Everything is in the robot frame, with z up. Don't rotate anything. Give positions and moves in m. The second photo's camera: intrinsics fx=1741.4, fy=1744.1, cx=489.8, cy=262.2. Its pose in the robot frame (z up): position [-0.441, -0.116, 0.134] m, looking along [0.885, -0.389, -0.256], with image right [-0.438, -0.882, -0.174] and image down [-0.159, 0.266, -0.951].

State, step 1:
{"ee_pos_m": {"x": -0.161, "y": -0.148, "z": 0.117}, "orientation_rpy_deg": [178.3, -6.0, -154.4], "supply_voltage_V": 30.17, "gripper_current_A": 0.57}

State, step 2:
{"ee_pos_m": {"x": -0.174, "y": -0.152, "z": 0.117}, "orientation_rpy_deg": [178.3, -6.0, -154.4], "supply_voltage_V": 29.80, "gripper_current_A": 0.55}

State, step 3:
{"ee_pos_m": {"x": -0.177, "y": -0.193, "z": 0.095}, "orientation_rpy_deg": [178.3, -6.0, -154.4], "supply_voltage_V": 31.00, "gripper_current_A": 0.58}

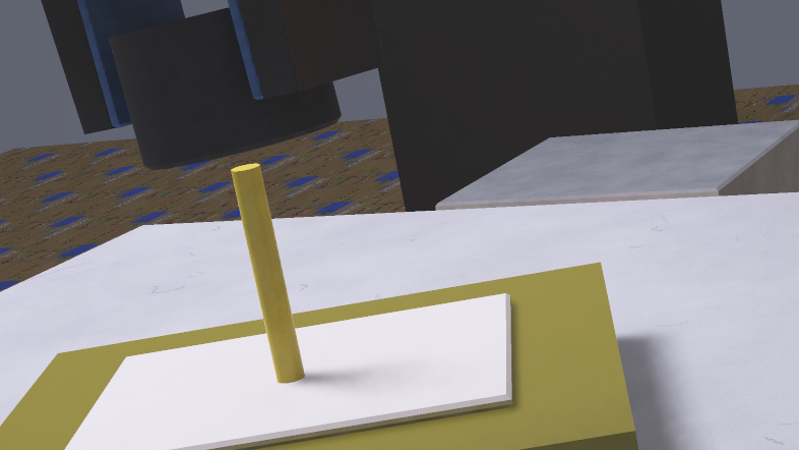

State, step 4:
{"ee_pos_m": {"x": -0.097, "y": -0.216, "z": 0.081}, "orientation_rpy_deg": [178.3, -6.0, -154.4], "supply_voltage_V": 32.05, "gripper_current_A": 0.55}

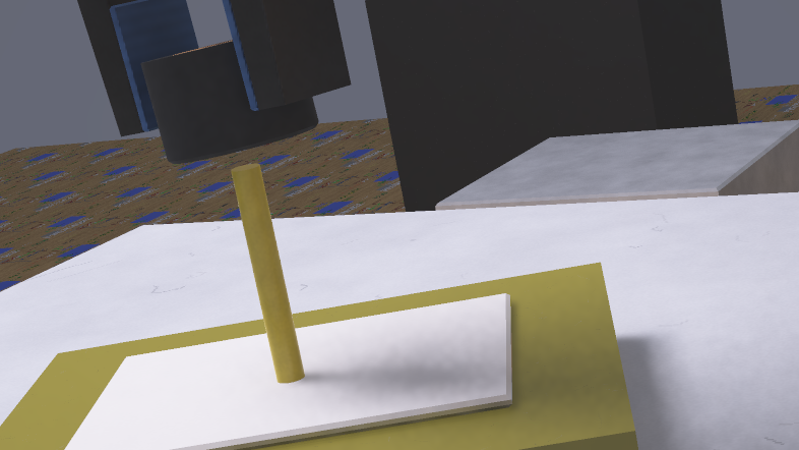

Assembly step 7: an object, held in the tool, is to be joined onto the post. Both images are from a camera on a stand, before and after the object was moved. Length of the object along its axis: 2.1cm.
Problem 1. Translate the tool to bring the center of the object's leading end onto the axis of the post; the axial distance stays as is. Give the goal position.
{"x": -0.096, "y": -0.215, "z": 0.081}
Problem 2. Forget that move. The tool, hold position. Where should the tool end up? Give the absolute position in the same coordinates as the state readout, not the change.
{"x": -0.097, "y": -0.216, "z": 0.081}
